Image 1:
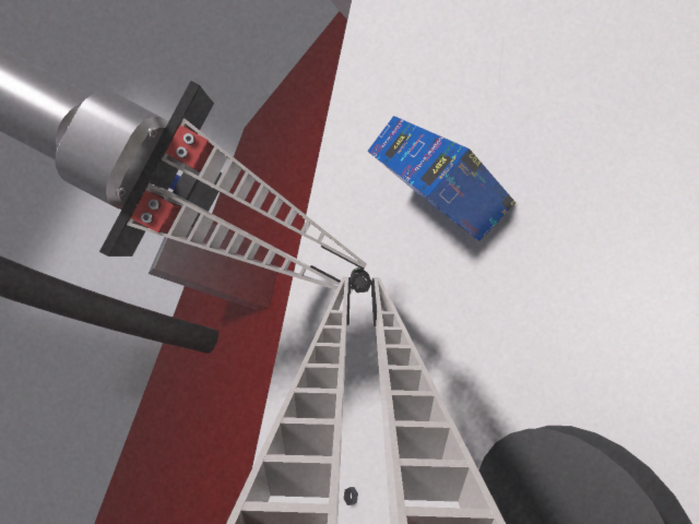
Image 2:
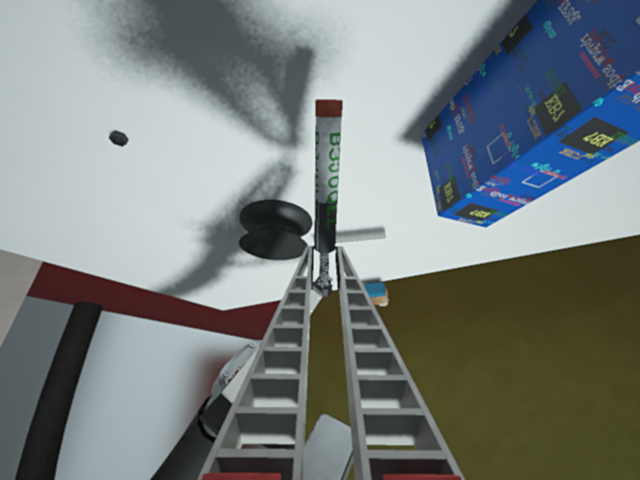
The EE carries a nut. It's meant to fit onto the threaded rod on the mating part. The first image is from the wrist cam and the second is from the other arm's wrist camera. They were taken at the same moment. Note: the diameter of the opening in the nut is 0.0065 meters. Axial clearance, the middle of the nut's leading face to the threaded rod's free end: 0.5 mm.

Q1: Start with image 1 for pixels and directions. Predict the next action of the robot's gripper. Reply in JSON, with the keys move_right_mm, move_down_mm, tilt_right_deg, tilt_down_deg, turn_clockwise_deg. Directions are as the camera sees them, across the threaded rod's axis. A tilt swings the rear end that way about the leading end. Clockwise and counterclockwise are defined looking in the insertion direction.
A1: {"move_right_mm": 0.0, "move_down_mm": -0.1, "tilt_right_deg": 0, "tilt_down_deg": 0, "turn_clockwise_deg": 0}
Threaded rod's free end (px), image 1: (361, 281)
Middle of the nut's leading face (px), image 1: (361, 282)
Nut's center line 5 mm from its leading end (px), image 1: (361, 282)
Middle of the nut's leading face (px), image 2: (323, 284)
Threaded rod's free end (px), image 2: (323, 283)
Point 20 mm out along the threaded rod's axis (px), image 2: (322, 310)
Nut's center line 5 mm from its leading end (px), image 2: (323, 291)
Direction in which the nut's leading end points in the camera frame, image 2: [0.02, -0.89, -0.45]
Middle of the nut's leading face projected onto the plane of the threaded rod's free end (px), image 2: (323, 283)
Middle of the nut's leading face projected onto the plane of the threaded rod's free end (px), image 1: (361, 282)
